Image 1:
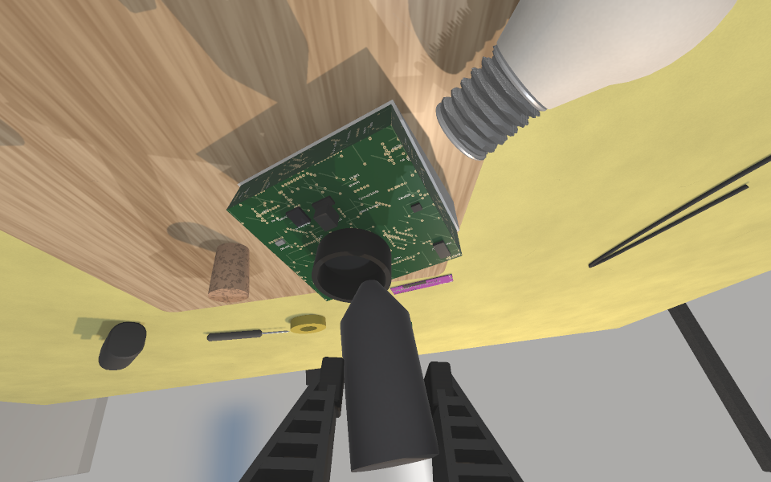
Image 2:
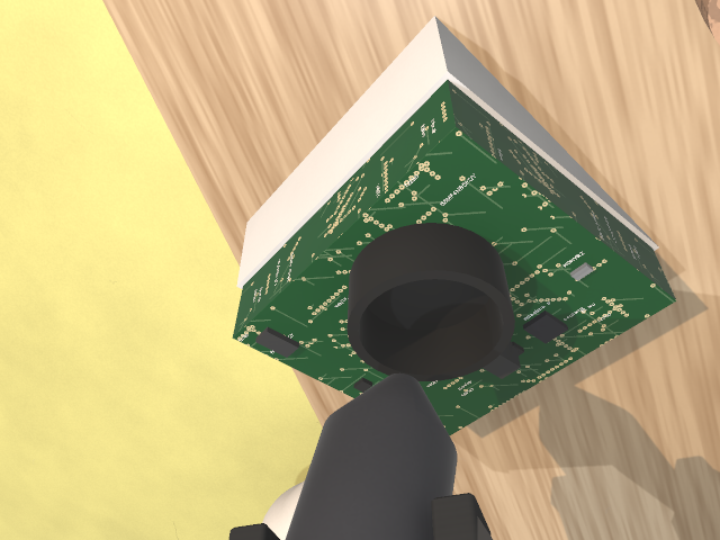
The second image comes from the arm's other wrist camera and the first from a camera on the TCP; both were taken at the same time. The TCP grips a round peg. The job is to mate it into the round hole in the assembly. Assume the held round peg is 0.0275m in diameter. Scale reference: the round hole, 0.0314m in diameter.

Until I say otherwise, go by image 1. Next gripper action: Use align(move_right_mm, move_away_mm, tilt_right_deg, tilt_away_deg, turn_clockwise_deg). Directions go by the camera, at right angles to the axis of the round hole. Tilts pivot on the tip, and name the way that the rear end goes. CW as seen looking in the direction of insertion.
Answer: align(-8.1, 7.2, -11, -7, 0)
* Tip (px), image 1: (369, 284)
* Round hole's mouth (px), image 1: (351, 279)
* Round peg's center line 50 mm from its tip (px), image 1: (388, 415)
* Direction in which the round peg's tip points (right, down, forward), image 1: [-0.16, -0.78, 0.61]
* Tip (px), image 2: (402, 386)
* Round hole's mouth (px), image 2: (430, 330)
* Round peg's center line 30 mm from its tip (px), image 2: (374, 508)
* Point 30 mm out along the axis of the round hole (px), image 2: (440, 453)
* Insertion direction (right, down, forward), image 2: [0.01, -0.69, 0.73]
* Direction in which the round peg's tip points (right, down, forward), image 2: [0.23, -0.62, 0.75]
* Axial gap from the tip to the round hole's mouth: 8 mm
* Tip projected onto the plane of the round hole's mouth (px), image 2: (401, 357)
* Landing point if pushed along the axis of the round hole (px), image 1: (370, 270)
